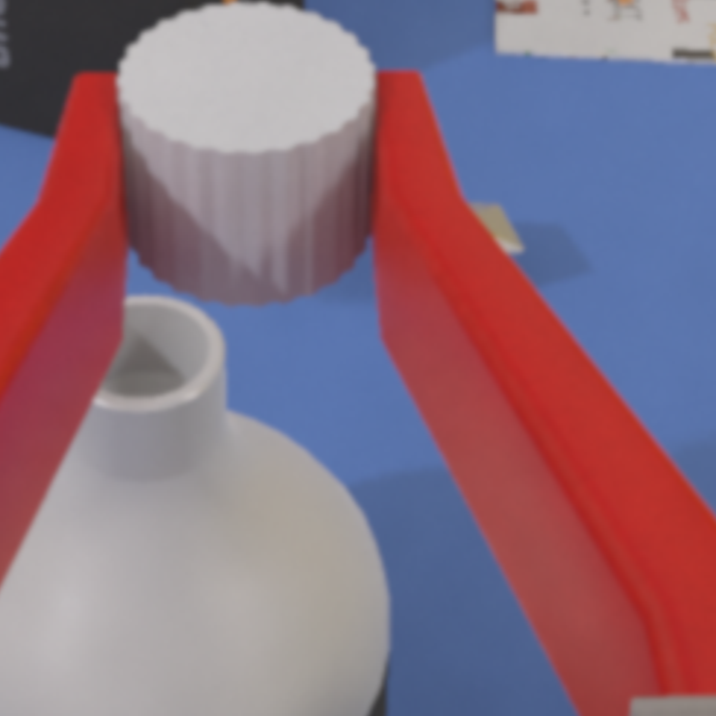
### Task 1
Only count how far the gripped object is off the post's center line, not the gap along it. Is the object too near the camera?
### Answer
Yes
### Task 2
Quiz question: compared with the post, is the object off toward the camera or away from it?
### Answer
Toward it
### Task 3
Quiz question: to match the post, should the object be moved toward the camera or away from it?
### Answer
Away from it
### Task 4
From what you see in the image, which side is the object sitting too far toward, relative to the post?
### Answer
The right
